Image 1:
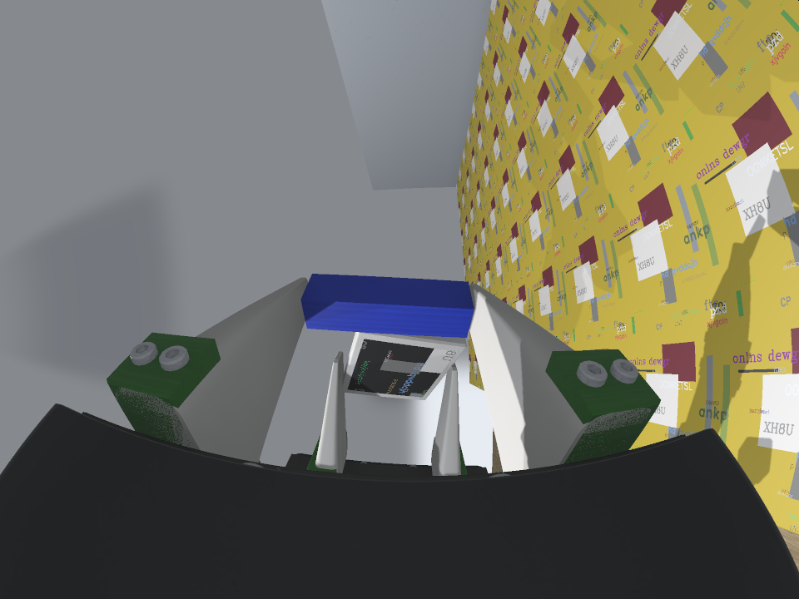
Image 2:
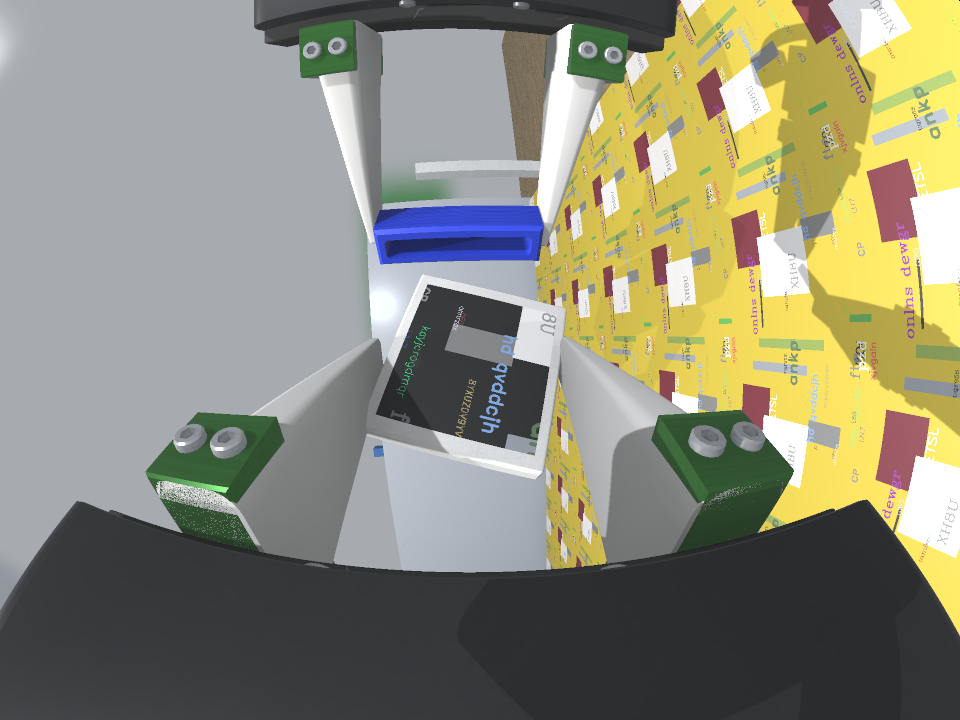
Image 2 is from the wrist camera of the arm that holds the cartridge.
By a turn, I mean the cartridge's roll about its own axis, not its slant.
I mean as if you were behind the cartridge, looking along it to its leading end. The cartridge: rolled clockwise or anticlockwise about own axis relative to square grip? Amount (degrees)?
5° clockwise
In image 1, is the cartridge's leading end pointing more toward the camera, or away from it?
Toward
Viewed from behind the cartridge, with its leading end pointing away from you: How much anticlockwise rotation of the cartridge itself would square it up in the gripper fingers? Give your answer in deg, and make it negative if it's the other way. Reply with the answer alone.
+5
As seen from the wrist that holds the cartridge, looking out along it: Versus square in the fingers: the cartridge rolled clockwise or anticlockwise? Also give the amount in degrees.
5° clockwise
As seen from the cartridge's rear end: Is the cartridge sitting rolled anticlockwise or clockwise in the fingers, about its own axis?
Clockwise
